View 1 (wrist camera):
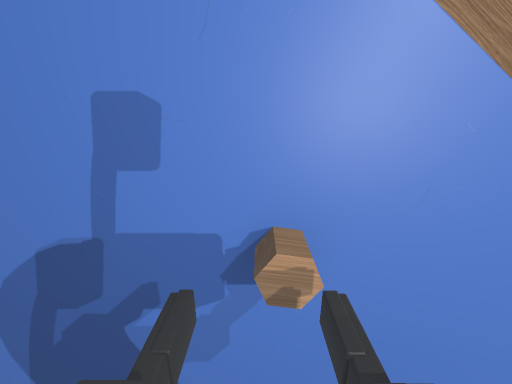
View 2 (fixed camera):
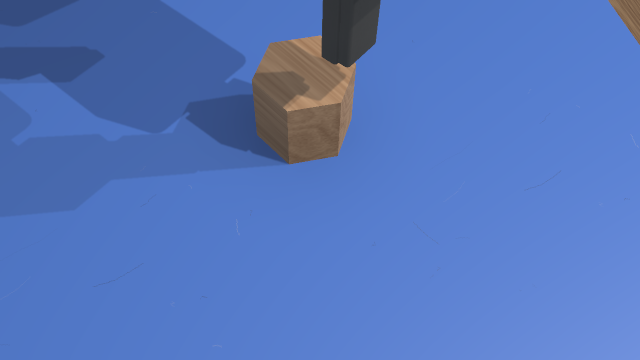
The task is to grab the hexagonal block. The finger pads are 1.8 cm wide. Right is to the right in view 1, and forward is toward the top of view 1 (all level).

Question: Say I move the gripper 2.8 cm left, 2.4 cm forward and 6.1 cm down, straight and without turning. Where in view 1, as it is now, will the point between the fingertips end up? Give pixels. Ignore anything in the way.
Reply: (221, 216)

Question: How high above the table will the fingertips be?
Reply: 0.0 cm

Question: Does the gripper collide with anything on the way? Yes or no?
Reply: Yes
